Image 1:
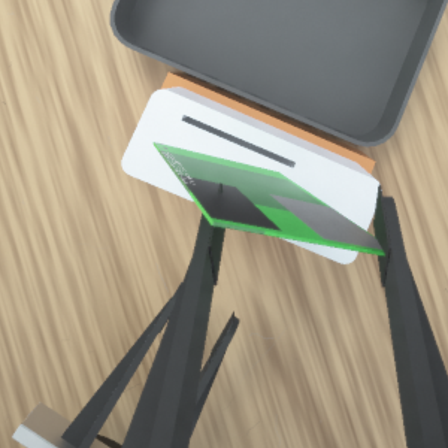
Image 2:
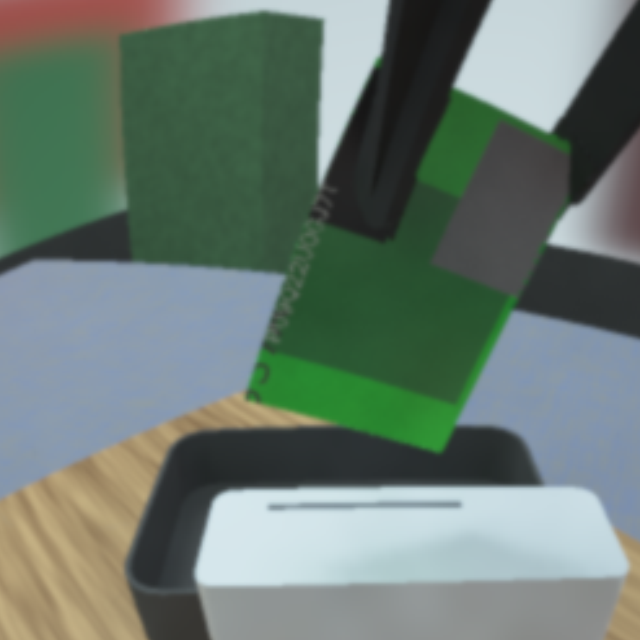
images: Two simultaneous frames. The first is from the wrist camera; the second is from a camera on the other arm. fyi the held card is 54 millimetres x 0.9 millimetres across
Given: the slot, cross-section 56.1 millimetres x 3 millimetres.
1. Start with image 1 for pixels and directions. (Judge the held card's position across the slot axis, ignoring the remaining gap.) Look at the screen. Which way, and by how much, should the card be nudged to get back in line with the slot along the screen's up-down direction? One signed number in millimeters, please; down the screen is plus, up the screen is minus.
-2.8 mm

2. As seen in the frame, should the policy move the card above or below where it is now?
Above

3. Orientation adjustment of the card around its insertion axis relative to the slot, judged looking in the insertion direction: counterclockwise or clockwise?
clockwise

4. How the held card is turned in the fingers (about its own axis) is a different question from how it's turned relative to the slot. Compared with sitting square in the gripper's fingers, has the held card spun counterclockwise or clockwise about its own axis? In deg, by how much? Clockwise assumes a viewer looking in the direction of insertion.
Clockwise, 18°

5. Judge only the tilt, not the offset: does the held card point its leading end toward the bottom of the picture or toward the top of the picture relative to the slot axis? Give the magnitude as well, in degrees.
Up, 5°

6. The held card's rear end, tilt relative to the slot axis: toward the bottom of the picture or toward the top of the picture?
Down

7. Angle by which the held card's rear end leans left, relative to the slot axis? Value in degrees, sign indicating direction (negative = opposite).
-20

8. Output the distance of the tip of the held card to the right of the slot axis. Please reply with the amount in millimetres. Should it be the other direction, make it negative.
-6.7

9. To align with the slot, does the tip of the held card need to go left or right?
Right

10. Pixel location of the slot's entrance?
x=238, y=141

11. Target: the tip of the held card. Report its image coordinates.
x=219, y=158

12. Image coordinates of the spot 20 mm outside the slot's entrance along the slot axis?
x=237, y=148

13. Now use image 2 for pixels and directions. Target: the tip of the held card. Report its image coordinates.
x=346, y=426

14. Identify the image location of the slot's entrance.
x=365, y=505

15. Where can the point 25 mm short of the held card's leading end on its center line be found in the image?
x=382, y=338

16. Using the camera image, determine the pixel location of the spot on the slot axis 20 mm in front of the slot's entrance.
x=365, y=445

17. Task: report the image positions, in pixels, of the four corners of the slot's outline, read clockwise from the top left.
x=268, y=503, x=461, y=501, x=462, y=507, x=267, y=510

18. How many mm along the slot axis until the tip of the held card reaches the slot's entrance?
28.9 mm

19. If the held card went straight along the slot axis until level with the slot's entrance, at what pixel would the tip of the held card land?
x=347, y=516

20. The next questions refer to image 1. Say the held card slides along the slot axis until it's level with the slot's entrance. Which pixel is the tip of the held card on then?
x=224, y=147
